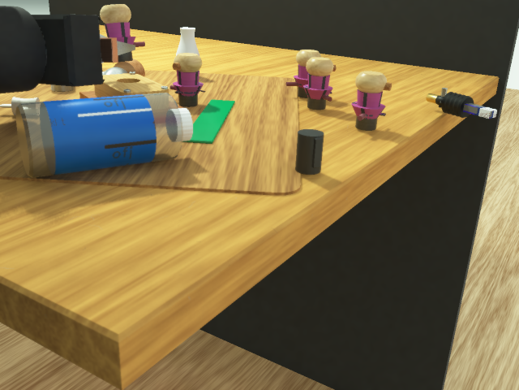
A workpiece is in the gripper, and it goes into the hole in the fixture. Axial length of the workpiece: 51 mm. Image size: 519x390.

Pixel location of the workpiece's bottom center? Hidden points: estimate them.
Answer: (122, 61)
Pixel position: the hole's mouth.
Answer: (128, 80)
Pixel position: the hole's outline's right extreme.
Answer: (140, 80)
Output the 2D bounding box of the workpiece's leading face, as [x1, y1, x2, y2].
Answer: [112, 60, 132, 62]
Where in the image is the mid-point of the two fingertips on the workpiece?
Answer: (124, 47)
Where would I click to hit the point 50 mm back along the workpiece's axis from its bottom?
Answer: (114, 6)
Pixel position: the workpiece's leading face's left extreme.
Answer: (112, 62)
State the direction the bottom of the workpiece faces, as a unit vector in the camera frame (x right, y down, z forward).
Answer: [0.09, 0.96, 0.26]
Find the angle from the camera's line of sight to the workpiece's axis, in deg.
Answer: 90°
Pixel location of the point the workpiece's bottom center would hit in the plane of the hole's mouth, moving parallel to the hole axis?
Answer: (123, 80)
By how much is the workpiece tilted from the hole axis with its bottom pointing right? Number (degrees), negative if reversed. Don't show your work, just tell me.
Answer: 6
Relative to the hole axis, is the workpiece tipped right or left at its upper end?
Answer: Left
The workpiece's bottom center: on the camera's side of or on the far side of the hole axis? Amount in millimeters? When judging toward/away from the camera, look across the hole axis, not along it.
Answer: Can't tell exactly from this view: probably between 17.0 mm to the camera's side and 3.0 mm to the far side. I'd look again from closer, or from another side.
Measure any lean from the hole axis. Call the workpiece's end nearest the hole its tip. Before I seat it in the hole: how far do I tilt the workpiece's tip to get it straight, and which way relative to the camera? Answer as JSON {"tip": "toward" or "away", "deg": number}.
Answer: {"tip": "away", "deg": 9}
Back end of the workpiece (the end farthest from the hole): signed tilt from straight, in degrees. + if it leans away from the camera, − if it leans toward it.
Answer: 9°
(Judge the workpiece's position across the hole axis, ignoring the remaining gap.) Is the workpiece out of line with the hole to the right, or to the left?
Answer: left
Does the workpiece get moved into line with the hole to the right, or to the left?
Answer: right
